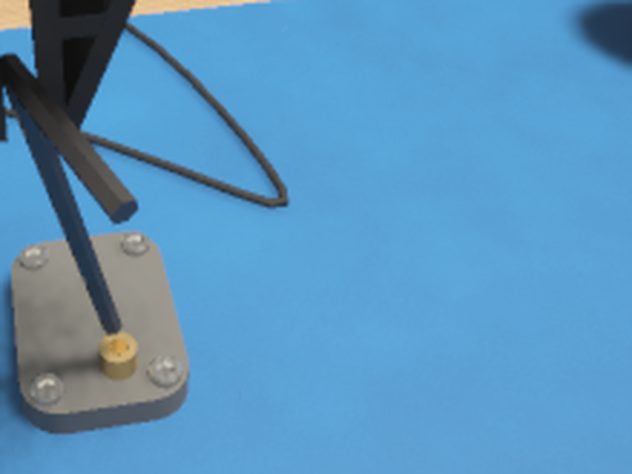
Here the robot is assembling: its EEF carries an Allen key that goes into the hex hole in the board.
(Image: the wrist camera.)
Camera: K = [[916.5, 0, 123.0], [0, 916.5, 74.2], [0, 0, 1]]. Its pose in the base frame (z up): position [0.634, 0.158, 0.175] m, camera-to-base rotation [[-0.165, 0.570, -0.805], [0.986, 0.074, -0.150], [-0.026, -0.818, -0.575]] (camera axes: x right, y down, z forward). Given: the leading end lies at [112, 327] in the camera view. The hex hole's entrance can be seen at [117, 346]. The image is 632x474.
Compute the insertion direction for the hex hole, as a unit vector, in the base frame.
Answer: [0.00, 0.00, -1.00]
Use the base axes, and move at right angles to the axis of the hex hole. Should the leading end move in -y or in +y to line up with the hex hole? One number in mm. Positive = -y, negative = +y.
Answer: -0.6
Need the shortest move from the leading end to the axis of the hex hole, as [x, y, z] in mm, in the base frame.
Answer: [-1.5, 0.6, 0.0]
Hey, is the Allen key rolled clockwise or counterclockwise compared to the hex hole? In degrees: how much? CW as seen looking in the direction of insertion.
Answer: Unclear from this view: probably between 0° and 43° counterclockwise. A closer look or another angle would help.
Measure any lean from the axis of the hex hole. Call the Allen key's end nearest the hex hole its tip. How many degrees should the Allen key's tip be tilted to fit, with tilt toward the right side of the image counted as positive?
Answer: -8°
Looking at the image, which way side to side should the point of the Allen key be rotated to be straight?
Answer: Left
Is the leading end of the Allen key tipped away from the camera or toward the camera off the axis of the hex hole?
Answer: Away
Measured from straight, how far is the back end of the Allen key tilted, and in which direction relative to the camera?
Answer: 14°, toward the camera
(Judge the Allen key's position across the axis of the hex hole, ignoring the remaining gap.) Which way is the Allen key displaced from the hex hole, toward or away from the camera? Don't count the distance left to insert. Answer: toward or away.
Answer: toward
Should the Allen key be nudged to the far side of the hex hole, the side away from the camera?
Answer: Yes
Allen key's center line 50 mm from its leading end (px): [58, 189]
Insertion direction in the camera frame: [0.03, 0.82, 0.57]
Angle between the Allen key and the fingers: 13°
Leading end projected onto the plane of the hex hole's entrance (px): [113, 352]
